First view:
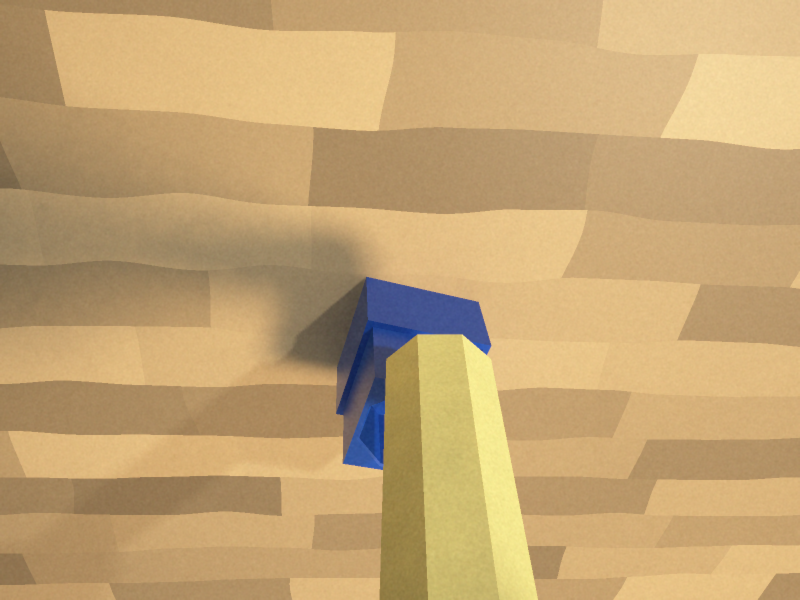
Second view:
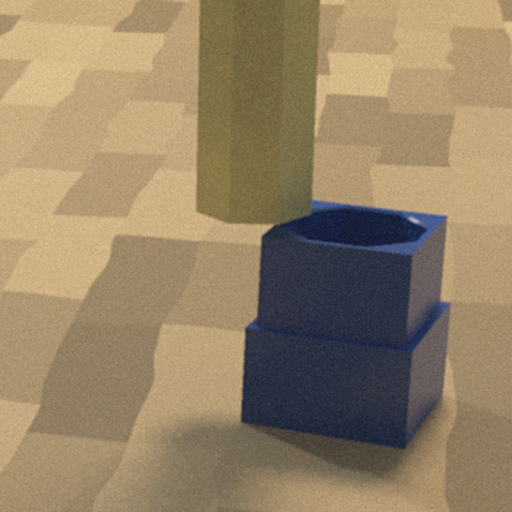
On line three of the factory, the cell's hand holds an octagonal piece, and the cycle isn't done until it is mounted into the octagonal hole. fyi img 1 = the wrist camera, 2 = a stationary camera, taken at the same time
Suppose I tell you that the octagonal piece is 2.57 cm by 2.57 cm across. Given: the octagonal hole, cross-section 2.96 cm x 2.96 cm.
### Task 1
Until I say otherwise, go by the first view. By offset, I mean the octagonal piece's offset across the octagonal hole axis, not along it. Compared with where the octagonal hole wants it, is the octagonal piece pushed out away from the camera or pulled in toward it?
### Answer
Pulled in
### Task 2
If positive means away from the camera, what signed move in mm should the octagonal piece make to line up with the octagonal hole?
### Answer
+22.0 mm
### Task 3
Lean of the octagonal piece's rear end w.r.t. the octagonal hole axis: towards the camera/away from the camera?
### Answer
Towards
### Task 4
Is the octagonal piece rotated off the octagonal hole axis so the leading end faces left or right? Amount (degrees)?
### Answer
Right, 3°
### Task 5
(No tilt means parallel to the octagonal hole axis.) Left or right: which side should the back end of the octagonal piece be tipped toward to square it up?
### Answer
Right
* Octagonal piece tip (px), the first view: (437, 375)
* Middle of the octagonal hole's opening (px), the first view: (417, 432)
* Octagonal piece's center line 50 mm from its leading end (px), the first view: (452, 554)
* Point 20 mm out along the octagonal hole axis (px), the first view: (424, 492)
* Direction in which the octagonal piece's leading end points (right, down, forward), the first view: [0.00, -0.55, 0.83]
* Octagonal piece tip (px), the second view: (253, 205)
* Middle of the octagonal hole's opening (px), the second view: (355, 225)
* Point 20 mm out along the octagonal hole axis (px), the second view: (361, 138)
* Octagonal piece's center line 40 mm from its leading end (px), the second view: (258, 32)
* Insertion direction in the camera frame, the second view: [0.00, 0.94, 0.33]
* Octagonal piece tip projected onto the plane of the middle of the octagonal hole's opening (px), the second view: (252, 216)
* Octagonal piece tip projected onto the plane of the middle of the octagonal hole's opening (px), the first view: (436, 368)
